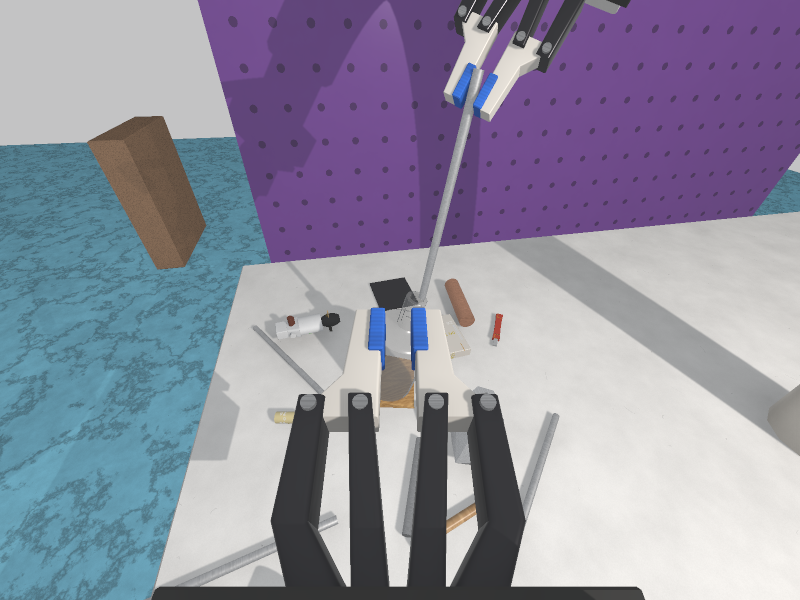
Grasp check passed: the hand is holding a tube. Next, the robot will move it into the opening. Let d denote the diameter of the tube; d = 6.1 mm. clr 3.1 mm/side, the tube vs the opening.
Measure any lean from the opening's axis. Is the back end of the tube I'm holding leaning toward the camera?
No.
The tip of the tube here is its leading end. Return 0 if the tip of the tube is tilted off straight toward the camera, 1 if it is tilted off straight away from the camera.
0
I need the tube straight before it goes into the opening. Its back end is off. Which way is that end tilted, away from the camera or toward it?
Away from the camera.
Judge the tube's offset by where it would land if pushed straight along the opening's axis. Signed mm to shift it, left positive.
4 mm
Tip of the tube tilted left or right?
Right
